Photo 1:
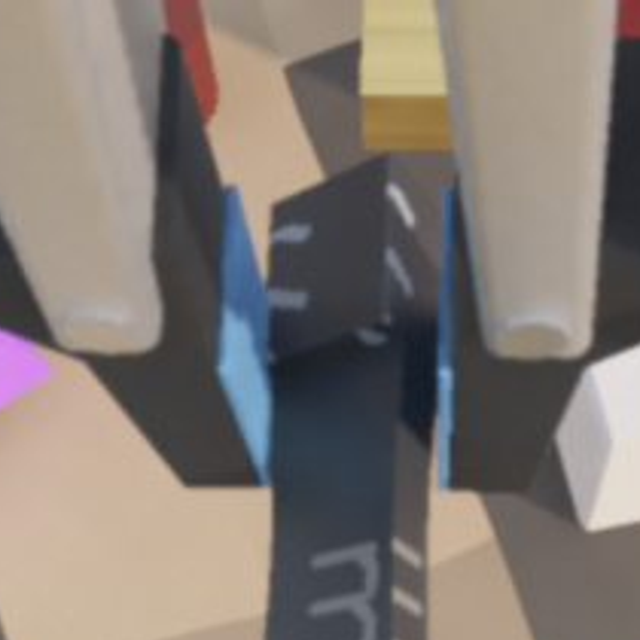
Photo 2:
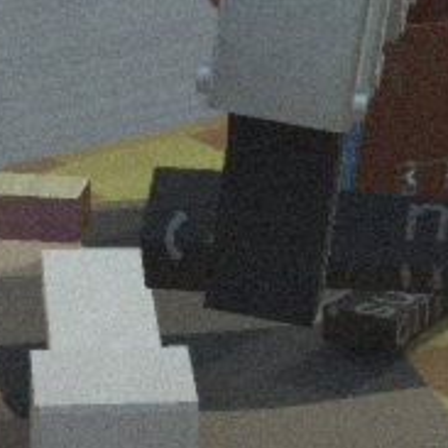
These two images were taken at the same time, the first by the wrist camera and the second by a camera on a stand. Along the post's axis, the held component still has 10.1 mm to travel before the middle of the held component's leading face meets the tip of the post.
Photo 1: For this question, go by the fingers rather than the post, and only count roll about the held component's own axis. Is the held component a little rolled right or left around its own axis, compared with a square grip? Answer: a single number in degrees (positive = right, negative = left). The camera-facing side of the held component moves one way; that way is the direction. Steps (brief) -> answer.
Across its leading end, its midline runs from [301, 238] to [424, 186]
Square in the fingers, that would run from [287, 212] to [434, 214]
So it's rolled about 30° left
=> -30
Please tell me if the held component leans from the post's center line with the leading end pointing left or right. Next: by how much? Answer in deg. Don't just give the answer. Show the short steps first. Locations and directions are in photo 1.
Leading end at [360, 213]
30 mm back along its center line: [349, 505]
If it were straight, that would be at [348, 503]
The difference has a component of 1.5 px right
At about 11.47 px/mm, that's 1.5 / 11.47 = 0.1 mm
Its rear end leans asin(0.1 / 30) = 0° that way
=> 0°
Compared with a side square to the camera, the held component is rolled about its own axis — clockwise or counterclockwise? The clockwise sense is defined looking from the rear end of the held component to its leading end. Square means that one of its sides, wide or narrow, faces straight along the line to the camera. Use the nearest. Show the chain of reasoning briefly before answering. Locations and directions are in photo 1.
Across its leading end, its midline runs from [301, 238] to [424, 186]
Square to the camera, that would run from [287, 208] to [433, 218]
So it's rolled about 35° counterclockwise
=> Counterclockwise
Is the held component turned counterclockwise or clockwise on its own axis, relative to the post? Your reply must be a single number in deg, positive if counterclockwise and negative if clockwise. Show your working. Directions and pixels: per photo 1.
Across its leading end, its midline runs from [301, 238] to [424, 186]
Matched to the post, that would run from [287, 212] to [434, 214]
So it's rolled about 30° counterclockwise
=> 30
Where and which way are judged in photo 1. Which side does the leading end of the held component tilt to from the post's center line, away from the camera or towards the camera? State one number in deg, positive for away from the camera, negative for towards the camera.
0
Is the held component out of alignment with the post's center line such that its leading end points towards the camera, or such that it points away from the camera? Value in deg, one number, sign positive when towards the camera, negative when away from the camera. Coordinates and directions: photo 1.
0
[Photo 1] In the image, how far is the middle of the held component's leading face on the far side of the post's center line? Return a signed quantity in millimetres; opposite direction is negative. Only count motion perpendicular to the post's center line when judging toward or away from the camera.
0.5
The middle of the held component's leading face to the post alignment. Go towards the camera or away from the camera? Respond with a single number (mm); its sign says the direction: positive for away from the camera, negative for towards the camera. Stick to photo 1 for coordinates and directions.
-0.5
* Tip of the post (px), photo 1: [411, 122]
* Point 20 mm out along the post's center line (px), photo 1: [406, 303]
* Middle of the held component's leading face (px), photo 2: [149, 226]
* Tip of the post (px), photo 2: [84, 210]
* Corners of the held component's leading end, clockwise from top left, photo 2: [154, 163], [160, 215], [144, 290], [138, 238]
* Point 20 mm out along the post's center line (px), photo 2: [225, 218]
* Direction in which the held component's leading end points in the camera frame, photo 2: [-0.99, -0.05, 0.14]
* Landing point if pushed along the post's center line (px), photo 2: [77, 222]
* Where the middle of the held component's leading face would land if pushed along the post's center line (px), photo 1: [364, 124]
